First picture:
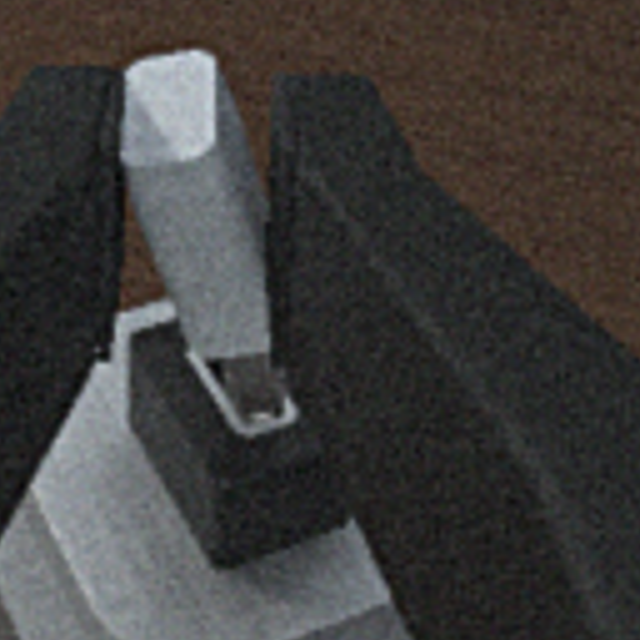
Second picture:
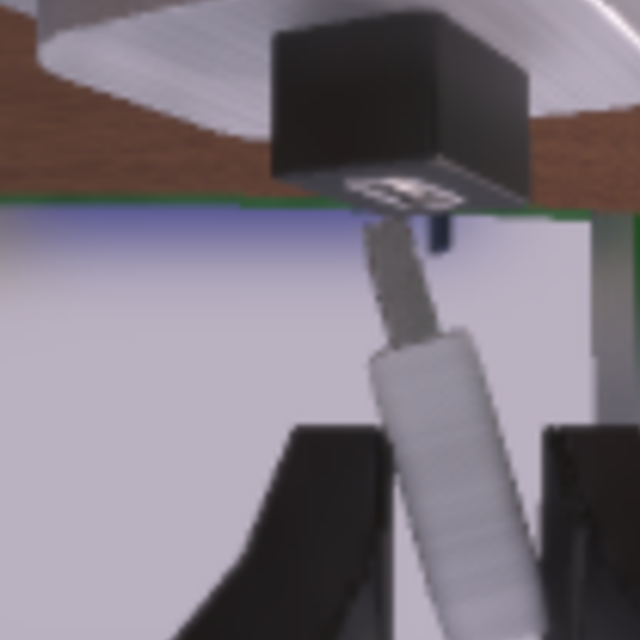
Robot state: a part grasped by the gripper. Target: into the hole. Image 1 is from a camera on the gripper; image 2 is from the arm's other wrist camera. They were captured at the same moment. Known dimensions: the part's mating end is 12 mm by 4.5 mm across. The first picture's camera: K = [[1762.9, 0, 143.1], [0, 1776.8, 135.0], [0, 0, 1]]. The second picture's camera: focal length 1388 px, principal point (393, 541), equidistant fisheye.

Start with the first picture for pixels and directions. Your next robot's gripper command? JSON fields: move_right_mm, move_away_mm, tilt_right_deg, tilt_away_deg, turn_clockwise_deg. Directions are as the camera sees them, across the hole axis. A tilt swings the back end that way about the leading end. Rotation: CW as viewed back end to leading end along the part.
{"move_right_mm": -2.3, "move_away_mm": 2.4, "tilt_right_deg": 15, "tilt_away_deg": 8, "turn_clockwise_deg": -27}
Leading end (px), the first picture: (263, 368)
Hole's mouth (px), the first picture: (241, 382)
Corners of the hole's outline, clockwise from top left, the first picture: (196, 351), (236, 338), (288, 414), (246, 428)
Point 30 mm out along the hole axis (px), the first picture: (253, 173)
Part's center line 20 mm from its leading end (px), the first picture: (219, 249)
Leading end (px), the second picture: (385, 237)
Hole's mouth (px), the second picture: (407, 192)
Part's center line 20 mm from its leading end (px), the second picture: (441, 434)
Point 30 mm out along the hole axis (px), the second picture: (407, 495)
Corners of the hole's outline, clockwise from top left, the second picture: (354, 183), (402, 178), (457, 201), (411, 205)
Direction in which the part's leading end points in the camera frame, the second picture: [-0.27, -0.96, 0.07]
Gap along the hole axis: 5 mm
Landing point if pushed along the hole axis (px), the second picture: (385, 187)
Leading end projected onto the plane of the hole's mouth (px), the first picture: (260, 400)
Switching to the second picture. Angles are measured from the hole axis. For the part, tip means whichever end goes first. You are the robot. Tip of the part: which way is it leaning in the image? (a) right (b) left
b
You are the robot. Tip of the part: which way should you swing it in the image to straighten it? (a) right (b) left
a
